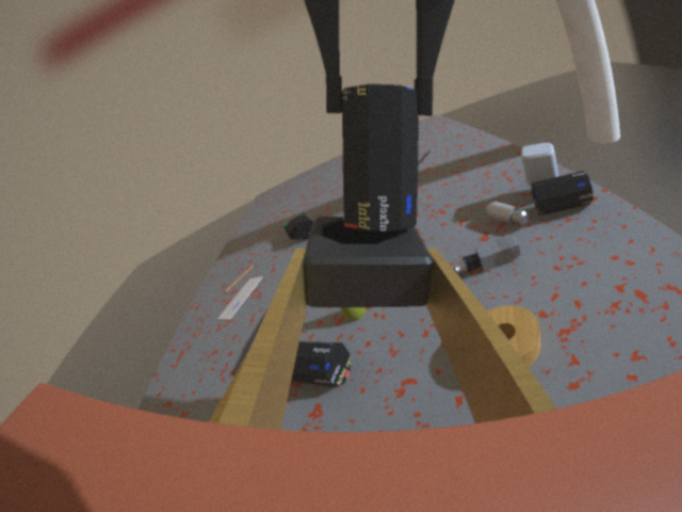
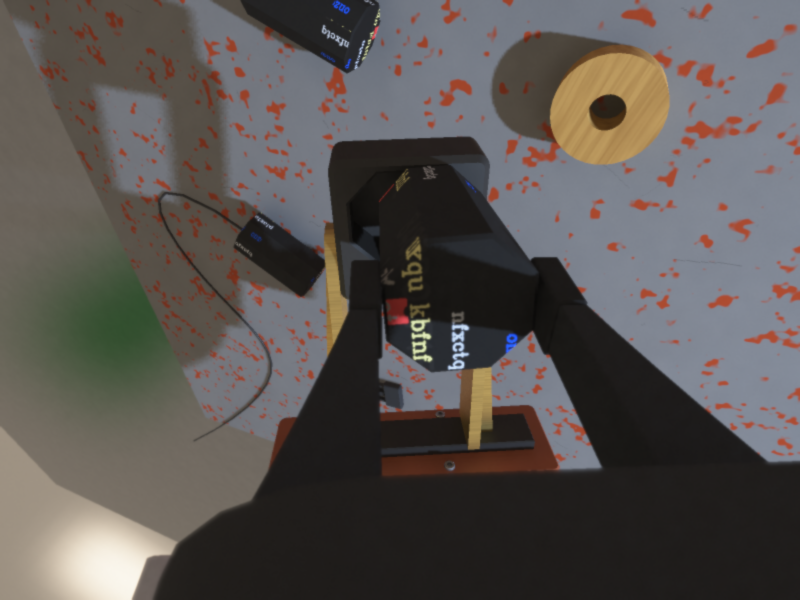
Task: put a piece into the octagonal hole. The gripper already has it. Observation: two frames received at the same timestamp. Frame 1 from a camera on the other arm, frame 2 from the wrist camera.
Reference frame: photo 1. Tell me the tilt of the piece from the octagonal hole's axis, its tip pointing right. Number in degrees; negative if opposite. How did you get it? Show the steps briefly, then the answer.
Tip at [378, 223]
50 mm back along its center line: [379, 117]
If it were straight, that would be at [381, 117]
The difference has a component of 2.1 px left
At about 2.24 px/mm, that's 2.1 / 2.24 = 0.9 mm
Its back end leans asin(0.9 / 50) = 1° that way, so its tip points right
Final answer: 1
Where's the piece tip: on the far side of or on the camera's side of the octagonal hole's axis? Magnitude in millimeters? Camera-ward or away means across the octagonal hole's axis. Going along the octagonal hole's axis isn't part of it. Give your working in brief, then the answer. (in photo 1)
Photo 1: tip at [378, 223], octagonal hole at [358, 229]
Photo 2: tip at [430, 216], octagonal hole at [400, 221]
Let g be the gap along the axis, d the offset away from photo 1's camera, and s the offset to the right in photo 1
s ≈ 9.7 mm
In photo 1 it looks 2.9 mm out along the axis: 0.94 g + 0.35 d - 0.01 s = 2.9
In photo 2 it looks -0.4 mm out along the axis: 0.44 g - 0.89 d + 0.16 s = -0.4
Solving: g = 2.0 mm, d = 3.2 mm
Final answer: far side, 3.2 mm
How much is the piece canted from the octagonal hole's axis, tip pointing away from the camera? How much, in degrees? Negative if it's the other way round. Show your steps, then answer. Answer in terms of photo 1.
If it were straight, the piece would be seen about 71° from end-on
It's seen about 77° from end-on
Its back end leans 77 - 71 = 6° away from the camera, so its tip points towards the camera
Final answer: -6
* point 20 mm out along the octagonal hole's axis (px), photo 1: [358, 187]
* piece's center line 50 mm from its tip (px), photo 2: [452, 283]
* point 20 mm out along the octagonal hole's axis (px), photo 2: [404, 250]
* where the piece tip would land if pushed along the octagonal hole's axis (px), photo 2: [429, 213]
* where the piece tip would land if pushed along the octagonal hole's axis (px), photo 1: [378, 227]
